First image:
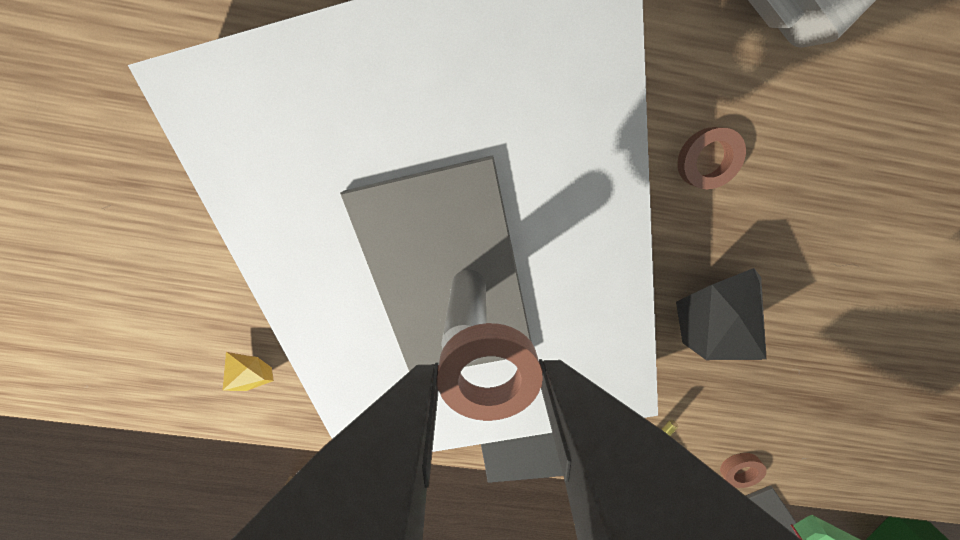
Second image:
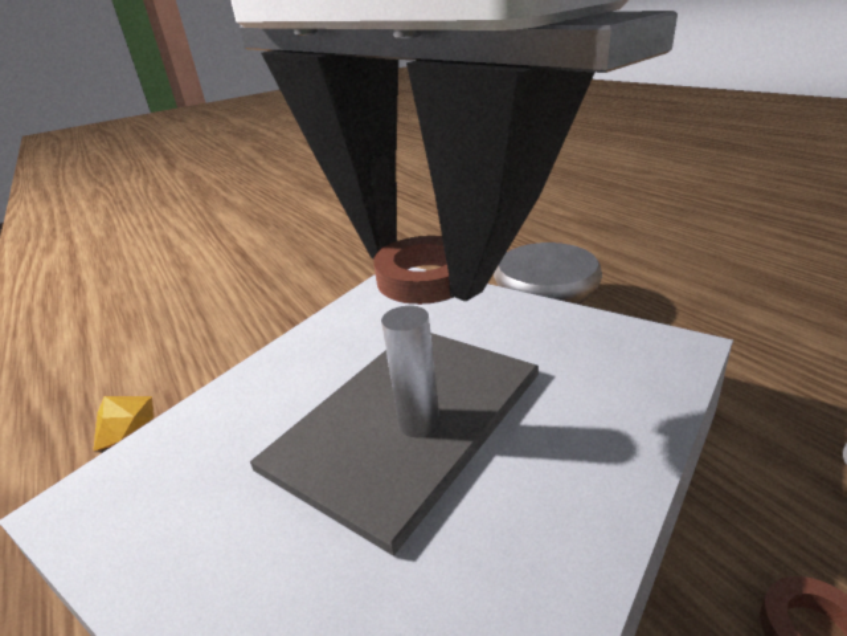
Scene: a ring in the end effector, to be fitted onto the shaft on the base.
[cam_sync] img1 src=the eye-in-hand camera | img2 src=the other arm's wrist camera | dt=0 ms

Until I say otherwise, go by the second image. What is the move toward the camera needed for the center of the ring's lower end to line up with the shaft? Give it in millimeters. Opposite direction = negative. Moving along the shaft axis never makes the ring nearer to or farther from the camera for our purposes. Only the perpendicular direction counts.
-3.8
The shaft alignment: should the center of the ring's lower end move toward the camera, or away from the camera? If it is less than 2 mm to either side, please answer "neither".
away
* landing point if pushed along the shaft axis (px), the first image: (487, 335)
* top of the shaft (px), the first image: (464, 344)
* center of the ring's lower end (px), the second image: (425, 279)
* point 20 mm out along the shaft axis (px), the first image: (460, 390)
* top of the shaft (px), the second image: (405, 317)
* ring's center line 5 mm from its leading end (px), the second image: (423, 263)
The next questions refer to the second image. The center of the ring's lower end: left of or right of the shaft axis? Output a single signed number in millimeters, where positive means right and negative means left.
7.1
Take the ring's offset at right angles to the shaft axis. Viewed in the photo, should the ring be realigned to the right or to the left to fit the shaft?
Left
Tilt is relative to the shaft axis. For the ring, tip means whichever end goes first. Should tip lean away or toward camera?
toward
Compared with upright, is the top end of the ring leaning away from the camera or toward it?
toward
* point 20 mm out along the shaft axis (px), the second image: (396, 256)
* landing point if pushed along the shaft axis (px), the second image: (429, 321)
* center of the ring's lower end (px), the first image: (488, 364)
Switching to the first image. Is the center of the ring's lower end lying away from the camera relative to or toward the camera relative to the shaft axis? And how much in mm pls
3.5 mm toward
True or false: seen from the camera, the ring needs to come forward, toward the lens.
False
